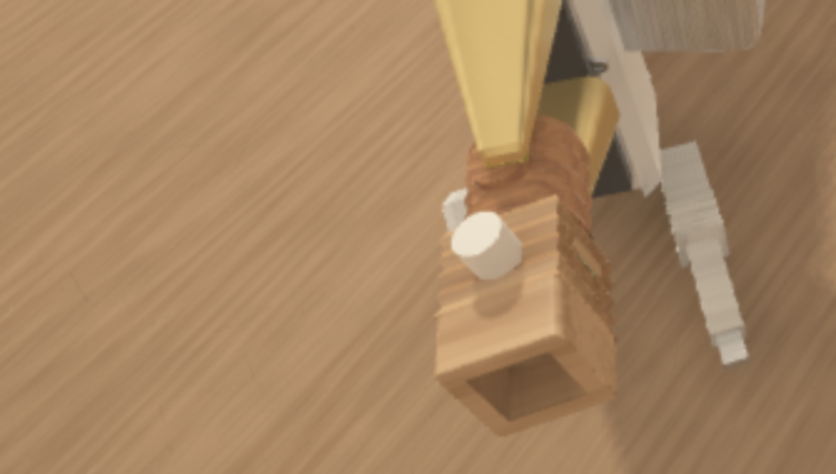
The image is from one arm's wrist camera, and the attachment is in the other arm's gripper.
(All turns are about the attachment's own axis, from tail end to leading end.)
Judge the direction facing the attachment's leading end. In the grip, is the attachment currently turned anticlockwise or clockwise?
Anticlockwise
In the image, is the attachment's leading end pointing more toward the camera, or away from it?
Toward
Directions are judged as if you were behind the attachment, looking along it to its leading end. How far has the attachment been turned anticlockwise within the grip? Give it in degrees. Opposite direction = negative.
-11
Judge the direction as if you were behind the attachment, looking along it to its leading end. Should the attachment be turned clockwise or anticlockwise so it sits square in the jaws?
Anticlockwise
